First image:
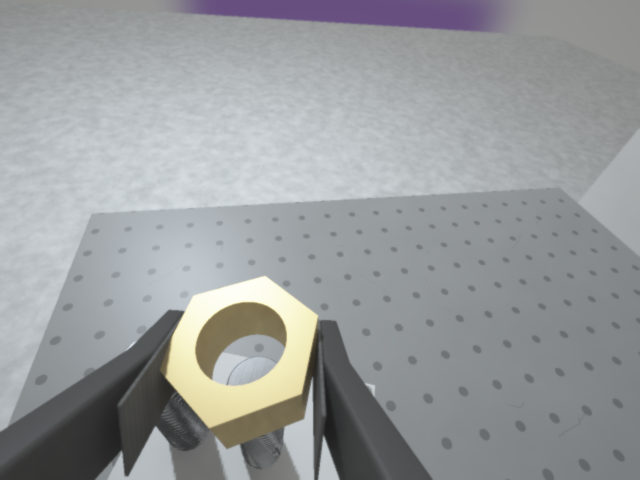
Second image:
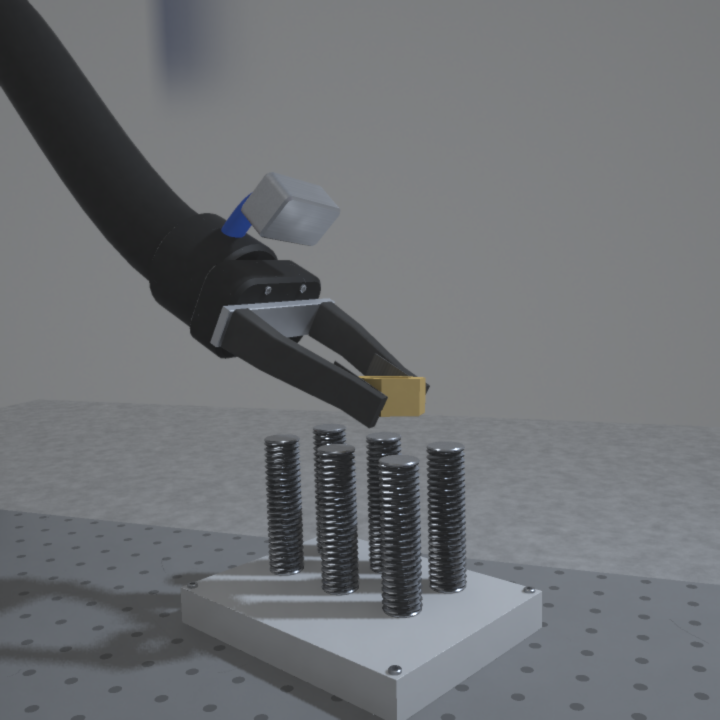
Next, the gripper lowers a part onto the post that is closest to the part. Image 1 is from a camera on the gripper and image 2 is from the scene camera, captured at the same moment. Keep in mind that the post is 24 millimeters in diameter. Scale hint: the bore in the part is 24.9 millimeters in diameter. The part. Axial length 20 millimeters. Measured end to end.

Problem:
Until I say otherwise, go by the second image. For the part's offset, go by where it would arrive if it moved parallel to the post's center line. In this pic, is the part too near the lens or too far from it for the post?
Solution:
Too far

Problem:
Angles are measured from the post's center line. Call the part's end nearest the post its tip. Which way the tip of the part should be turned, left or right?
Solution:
It should be turned to the right.

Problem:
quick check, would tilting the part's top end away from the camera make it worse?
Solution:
yes

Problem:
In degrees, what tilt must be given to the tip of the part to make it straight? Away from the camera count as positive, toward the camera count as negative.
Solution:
+5°

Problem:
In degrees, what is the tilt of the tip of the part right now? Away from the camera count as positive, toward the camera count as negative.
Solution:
-5°

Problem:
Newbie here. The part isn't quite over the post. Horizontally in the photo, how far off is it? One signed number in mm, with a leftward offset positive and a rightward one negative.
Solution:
+5 mm

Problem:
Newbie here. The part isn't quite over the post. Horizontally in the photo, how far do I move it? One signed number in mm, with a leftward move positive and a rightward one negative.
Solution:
-5 mm
